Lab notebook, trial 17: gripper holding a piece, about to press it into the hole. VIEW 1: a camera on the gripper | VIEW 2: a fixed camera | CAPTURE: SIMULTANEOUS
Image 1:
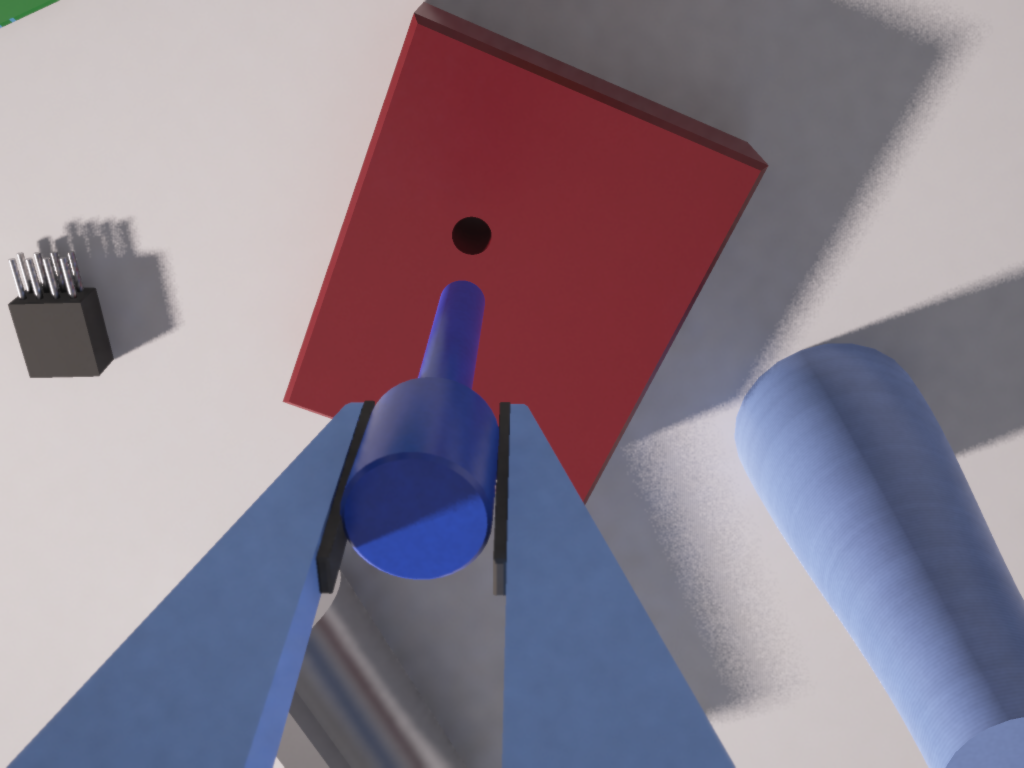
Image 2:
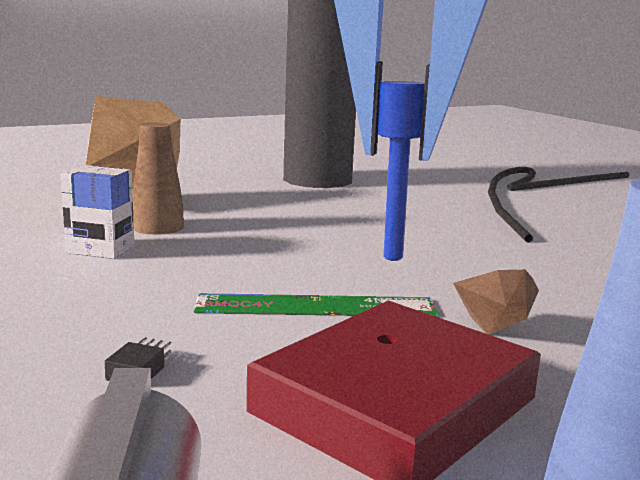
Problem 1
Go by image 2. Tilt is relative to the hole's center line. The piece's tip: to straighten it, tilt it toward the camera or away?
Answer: Away, by 2°.

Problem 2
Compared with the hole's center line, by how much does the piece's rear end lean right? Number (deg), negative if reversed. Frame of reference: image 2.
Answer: -1
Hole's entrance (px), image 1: (471, 235)
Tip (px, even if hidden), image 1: (462, 299)
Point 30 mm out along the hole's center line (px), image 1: (462, 298)
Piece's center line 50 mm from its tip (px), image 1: (427, 467)
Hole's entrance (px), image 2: (386, 339)
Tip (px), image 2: (393, 258)
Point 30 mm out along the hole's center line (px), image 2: (392, 260)
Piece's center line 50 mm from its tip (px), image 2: (401, 113)
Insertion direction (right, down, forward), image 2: [-0.04, 0.95, 0.31]
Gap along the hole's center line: 30.8 mm
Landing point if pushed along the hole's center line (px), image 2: (387, 339)
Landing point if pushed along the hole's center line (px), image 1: (472, 235)
